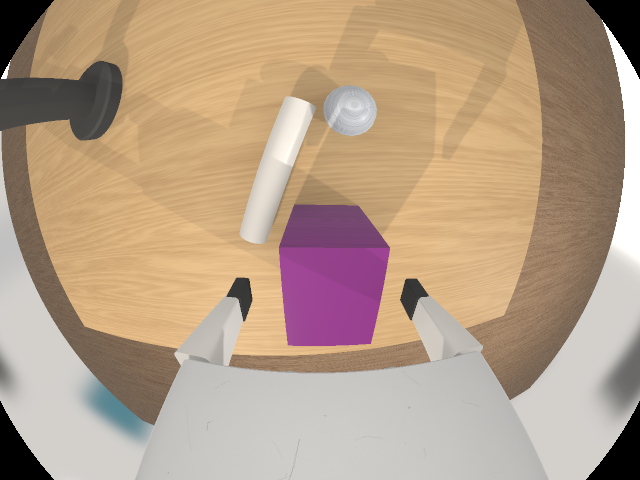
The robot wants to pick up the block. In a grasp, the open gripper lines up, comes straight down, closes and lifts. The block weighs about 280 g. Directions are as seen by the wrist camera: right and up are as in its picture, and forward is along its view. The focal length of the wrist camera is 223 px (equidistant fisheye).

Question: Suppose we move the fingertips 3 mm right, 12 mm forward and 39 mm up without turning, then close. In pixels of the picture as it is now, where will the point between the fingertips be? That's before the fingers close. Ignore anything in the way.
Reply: [332, 228]

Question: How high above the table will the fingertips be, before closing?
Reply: 42 mm

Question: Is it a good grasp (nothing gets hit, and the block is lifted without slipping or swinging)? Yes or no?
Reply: Yes

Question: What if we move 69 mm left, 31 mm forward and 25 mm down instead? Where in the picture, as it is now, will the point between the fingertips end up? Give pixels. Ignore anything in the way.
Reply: [240, 310]

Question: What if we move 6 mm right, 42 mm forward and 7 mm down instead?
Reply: [333, 288]

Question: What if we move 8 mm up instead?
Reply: [328, 278]

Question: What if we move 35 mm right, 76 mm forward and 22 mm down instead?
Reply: [361, 295]

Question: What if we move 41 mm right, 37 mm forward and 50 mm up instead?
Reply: [378, 215]

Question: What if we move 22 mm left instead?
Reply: [292, 291]

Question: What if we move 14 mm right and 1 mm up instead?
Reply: [351, 289]

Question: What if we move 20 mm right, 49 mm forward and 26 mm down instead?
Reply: [349, 307]
